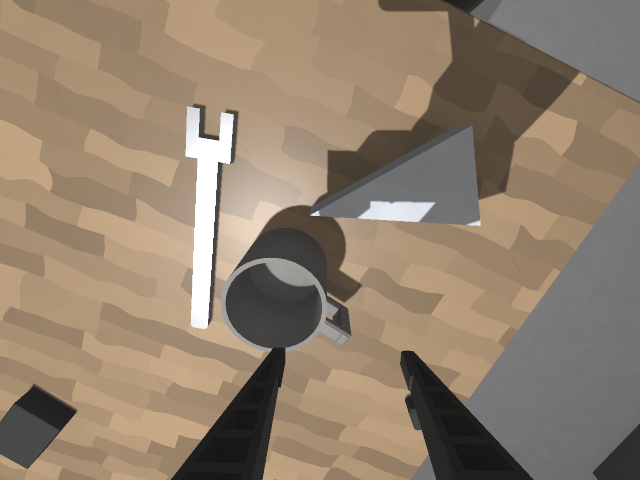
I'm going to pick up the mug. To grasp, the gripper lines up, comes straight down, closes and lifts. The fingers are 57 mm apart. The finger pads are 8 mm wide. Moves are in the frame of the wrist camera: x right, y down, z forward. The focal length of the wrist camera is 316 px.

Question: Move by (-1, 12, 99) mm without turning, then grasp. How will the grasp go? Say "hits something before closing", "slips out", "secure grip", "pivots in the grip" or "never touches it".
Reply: hits something before closing

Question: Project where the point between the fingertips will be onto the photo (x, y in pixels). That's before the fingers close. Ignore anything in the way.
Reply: (332, 326)

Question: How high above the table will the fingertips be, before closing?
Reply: 54 mm

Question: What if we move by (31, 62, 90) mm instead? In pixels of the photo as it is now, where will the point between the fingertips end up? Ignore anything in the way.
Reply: (374, 393)

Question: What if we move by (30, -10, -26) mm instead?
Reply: (419, 355)
